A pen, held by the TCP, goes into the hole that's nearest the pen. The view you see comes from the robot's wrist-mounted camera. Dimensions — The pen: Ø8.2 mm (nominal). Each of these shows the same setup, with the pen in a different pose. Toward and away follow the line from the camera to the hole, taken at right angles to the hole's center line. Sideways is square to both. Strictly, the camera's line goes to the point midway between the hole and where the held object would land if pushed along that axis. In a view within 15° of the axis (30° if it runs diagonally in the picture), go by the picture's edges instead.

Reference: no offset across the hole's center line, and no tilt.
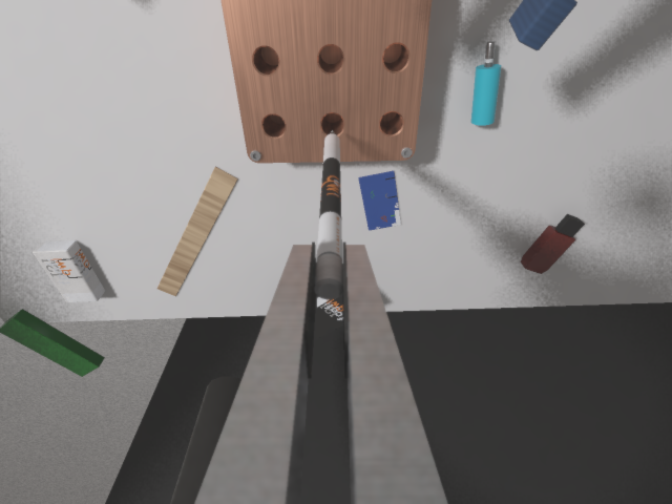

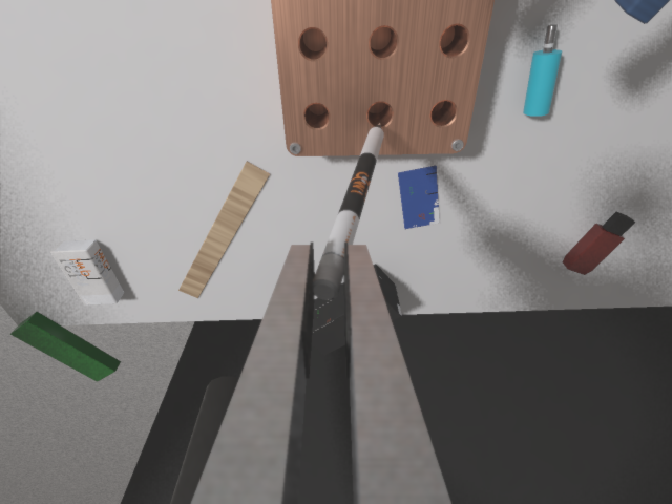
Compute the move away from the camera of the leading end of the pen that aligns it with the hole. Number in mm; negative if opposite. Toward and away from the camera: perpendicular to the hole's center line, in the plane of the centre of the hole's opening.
-4.2
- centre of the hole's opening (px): (380, 115)
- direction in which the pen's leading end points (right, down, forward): [0.21, -0.62, 0.76]

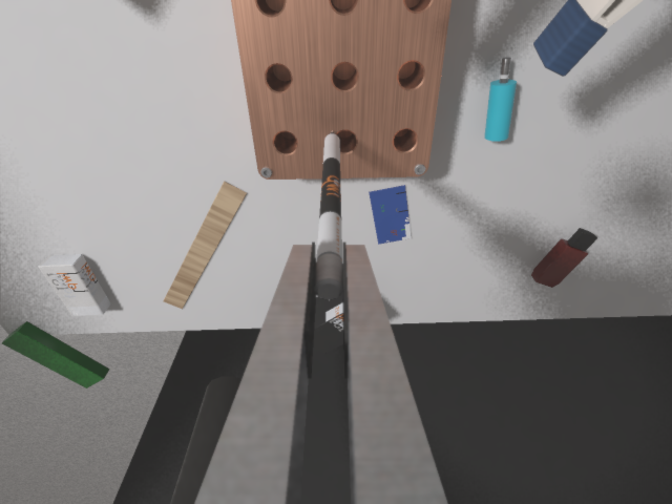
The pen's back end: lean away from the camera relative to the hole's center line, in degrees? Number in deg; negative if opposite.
0
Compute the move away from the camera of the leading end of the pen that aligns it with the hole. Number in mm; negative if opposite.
7.0
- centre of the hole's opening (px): (345, 142)
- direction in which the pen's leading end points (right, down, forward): [0.00, -0.60, 0.80]

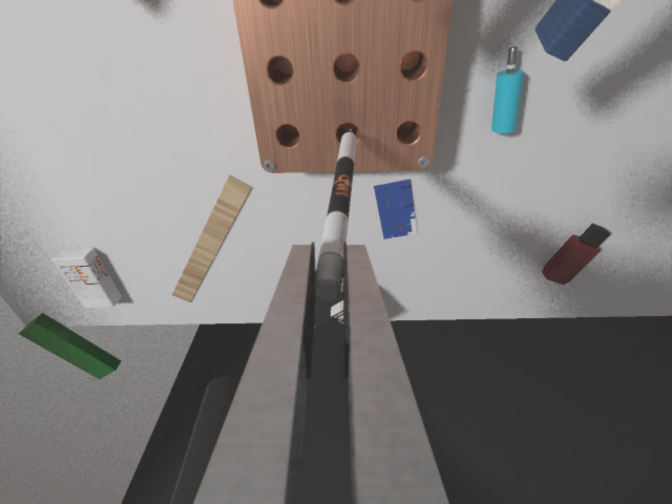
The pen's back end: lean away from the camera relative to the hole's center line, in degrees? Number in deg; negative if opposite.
0
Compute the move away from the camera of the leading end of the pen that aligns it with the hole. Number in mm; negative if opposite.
3.8
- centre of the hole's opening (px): (347, 134)
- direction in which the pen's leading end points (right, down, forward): [0.08, -0.60, 0.79]

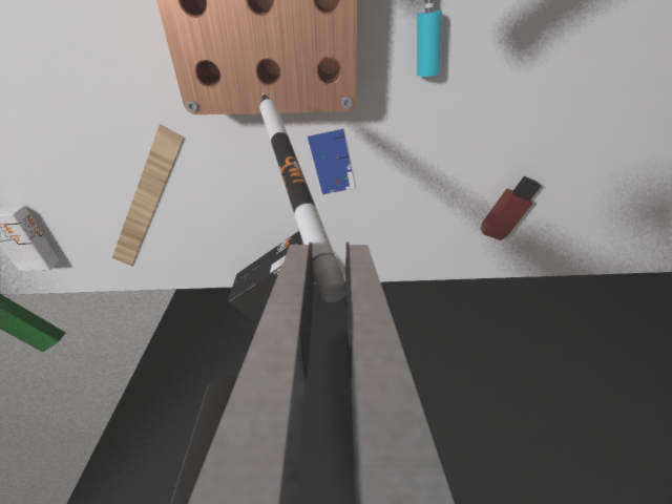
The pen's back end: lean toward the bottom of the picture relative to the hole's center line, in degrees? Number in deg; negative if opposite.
10
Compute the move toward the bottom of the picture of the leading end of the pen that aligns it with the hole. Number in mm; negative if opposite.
-4.3
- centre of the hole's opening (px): (268, 72)
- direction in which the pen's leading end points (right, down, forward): [-0.28, -0.71, 0.65]

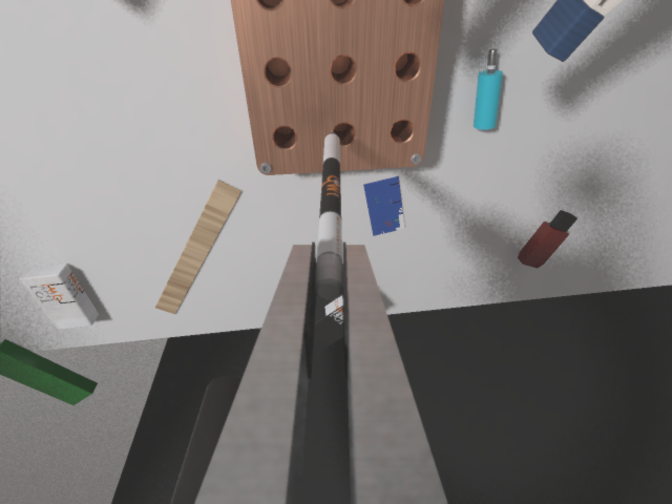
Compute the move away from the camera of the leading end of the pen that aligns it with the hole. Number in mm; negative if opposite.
6.4
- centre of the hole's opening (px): (344, 134)
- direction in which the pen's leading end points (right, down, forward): [0.00, -0.60, 0.80]

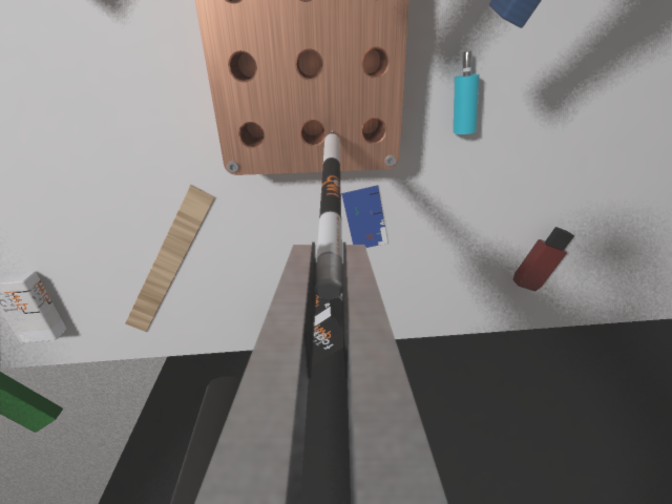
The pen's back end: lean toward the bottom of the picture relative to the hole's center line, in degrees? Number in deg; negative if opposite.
7
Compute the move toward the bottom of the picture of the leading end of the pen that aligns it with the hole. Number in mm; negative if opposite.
1.1
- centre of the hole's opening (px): (313, 133)
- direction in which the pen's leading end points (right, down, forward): [0.00, -0.60, 0.80]
